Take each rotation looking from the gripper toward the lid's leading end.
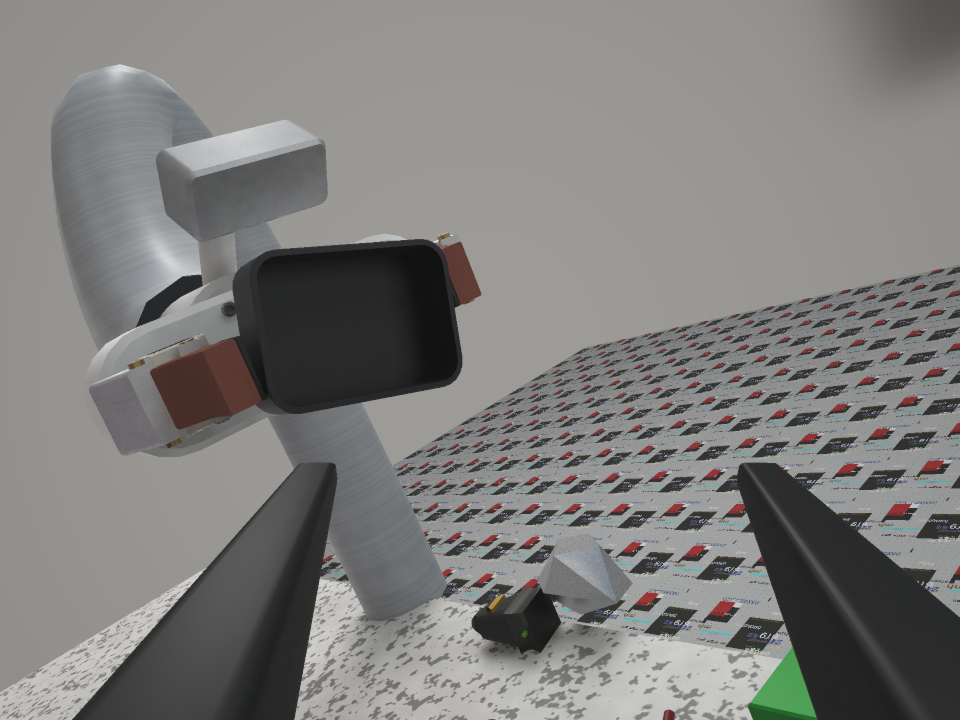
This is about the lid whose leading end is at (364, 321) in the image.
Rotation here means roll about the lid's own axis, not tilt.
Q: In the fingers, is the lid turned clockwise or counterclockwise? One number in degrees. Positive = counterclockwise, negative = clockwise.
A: 16

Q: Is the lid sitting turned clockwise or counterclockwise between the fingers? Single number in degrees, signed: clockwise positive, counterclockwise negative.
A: -16
